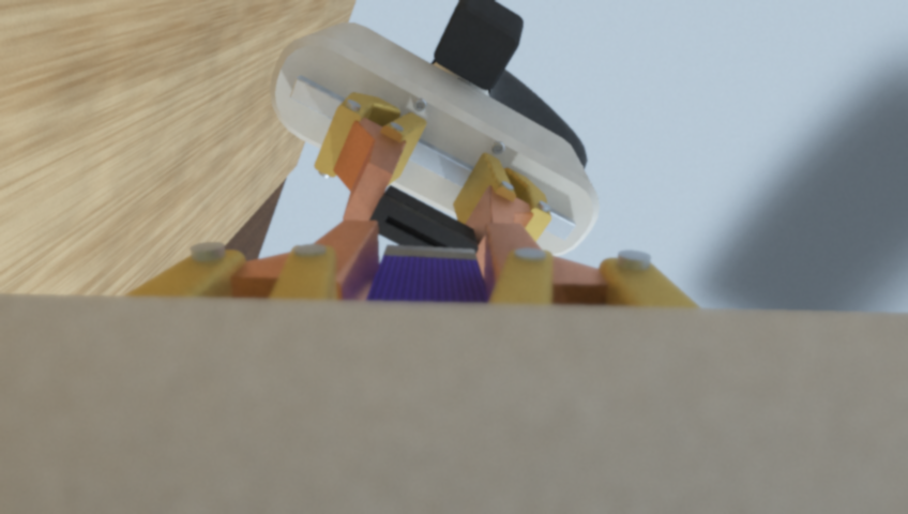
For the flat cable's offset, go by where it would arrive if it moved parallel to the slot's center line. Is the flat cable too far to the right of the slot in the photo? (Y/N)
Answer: Y
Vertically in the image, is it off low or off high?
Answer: High
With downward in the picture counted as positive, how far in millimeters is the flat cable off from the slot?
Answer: -0.8 mm
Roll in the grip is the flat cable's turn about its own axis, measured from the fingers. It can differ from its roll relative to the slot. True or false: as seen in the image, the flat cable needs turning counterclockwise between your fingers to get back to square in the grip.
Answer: True
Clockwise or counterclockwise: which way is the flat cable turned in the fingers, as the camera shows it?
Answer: clockwise
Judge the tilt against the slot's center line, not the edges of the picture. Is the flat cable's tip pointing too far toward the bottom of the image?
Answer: Yes
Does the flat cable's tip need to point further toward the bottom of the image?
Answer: No
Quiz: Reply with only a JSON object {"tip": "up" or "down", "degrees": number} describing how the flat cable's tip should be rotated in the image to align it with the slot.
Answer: {"tip": "up", "degrees": 1.9}
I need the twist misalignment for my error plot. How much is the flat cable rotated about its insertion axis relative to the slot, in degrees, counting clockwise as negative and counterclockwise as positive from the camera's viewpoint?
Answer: 24.7°
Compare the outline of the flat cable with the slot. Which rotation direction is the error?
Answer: Counterclockwise
